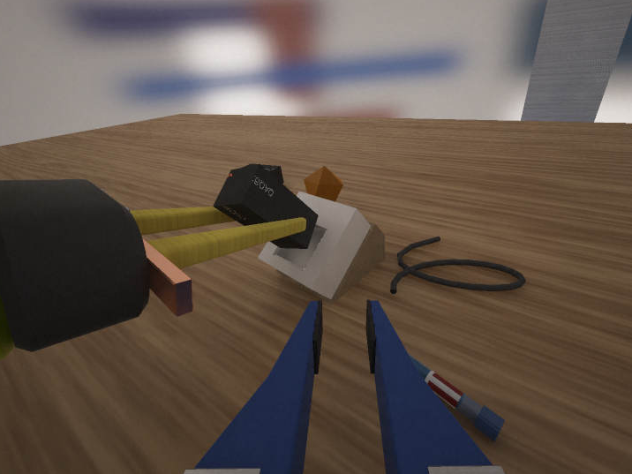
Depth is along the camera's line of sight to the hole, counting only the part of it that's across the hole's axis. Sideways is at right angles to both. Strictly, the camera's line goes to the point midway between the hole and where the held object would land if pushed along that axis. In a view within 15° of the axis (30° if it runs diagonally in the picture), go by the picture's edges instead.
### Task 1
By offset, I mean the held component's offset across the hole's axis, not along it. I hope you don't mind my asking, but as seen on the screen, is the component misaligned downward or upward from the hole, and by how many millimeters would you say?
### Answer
Upward, 6.8 mm
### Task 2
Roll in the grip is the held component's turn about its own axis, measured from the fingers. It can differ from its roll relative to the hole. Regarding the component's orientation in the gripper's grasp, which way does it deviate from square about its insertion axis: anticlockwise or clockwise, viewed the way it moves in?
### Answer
Anticlockwise
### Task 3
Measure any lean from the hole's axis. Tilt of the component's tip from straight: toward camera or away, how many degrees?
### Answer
Toward, 3.6°
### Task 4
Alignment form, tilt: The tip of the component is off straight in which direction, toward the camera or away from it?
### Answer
The tip is off straight by 3.6° toward the camera.
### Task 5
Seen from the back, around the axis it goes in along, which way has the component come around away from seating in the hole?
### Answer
Counterclockwise
